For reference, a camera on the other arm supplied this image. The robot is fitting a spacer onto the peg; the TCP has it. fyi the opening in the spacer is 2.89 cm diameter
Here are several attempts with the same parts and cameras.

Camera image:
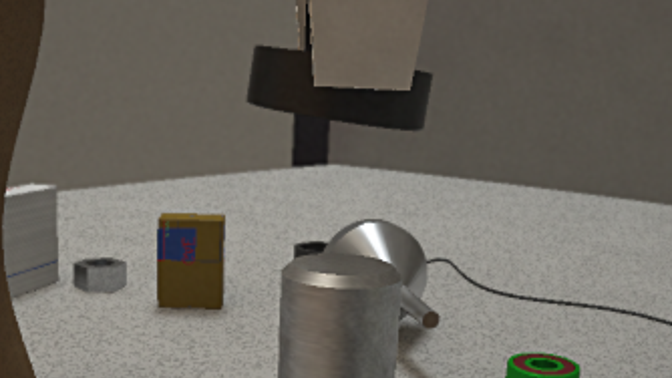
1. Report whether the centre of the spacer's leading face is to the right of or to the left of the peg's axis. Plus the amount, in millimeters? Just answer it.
left, 3 mm
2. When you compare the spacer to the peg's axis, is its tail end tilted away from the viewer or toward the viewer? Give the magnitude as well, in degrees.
toward, 1.8°
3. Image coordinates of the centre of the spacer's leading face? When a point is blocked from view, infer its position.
x=334, y=115
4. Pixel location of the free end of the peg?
x=342, y=263

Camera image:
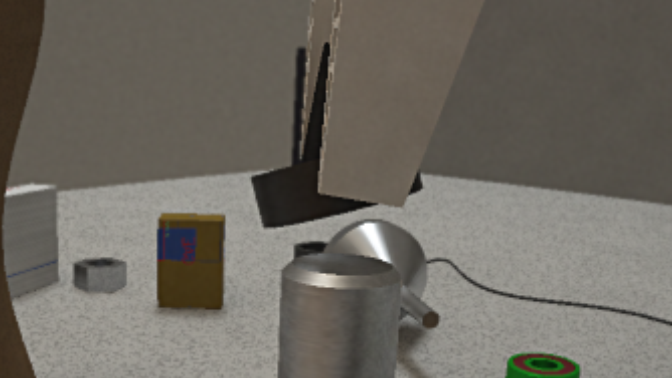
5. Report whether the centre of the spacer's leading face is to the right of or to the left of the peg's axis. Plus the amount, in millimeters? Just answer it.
0 mm
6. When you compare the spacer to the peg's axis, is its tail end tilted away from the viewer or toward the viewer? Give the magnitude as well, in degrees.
away, 4.3°
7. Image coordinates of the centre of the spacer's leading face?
x=343, y=207
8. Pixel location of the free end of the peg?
x=342, y=263

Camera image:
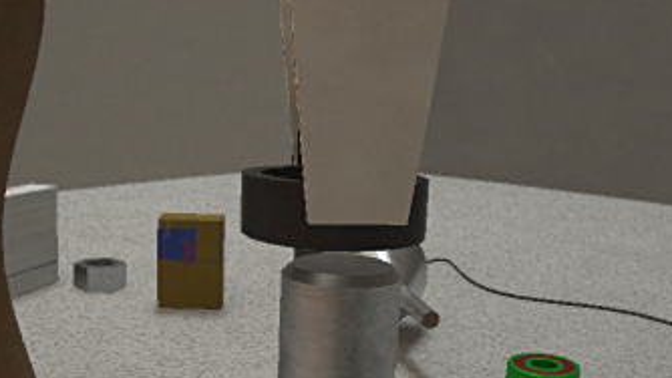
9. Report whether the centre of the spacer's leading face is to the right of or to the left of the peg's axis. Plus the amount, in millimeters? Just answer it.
left, 2 mm
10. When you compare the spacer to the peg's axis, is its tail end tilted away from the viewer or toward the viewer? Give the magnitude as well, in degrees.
0.0°
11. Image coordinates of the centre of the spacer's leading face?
x=332, y=233
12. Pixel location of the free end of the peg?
x=342, y=263

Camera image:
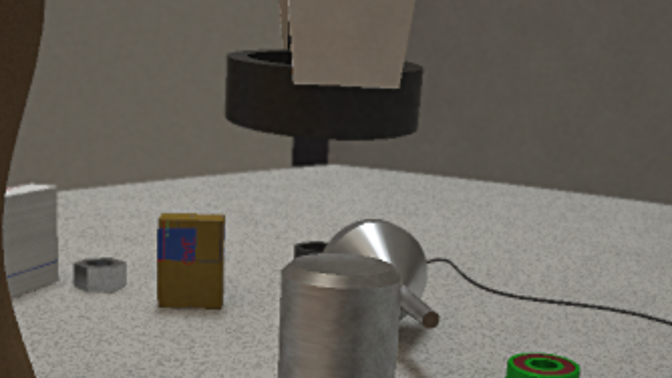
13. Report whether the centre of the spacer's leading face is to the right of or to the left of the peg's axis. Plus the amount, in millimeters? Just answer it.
left, 5 mm
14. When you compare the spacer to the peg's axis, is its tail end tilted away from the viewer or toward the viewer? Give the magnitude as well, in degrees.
toward, 8.2°
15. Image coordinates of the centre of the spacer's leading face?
x=321, y=120
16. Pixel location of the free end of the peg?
x=342, y=263
